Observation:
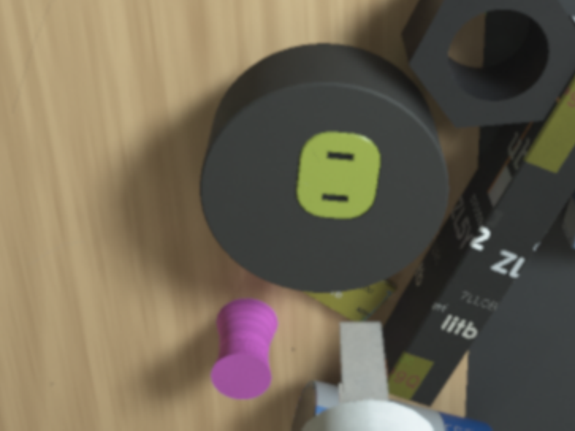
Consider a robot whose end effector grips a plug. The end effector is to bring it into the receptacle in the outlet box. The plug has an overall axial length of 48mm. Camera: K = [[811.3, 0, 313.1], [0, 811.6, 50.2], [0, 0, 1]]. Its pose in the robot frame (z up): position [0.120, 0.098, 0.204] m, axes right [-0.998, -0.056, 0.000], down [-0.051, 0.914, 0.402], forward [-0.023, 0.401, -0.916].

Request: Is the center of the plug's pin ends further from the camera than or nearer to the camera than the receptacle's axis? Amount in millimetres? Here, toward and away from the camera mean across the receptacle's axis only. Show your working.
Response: Tip at (359, 355), receptacle at (337, 177)
Gap along the axis ≈ 79.3 mm
Pushed straight in, it lands at (342, 118)
Its miss has a component of 58.4 px nearer to the camera
Scale that way ≈ 3.42 px/mm
Offset = 58.4 / 3.42 = 17.1 mm
Answer: Nearer, 17.1 mm

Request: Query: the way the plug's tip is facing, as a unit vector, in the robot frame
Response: [0.00, 0.00, -1.00]

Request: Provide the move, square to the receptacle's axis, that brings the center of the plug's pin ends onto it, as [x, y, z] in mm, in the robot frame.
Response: [0.1, 17.2, 0.0]

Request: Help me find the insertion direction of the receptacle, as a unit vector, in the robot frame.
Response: [0.00, 0.00, -1.00]

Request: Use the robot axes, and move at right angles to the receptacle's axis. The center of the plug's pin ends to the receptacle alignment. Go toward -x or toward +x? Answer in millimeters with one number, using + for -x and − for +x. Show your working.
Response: Move to the right ≈ -2.1 mm, along [-0.99, -0.12, 0.00]
Move further from the camera ≈ 17.1 mm, along [-0.12, 0.99, 0.00]
x: -2.1 × -0.99 + 17.1 × -0.12 = 0.0 mm
Answer: 0.0

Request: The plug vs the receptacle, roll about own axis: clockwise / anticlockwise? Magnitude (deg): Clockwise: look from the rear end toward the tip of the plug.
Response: Anticlockwise, 6°
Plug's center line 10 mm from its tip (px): (362, 405)
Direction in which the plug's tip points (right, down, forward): [0.00, -0.40, 0.92]
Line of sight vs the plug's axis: 44°
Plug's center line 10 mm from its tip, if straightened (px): (362, 405)
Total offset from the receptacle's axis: 17.2 mm
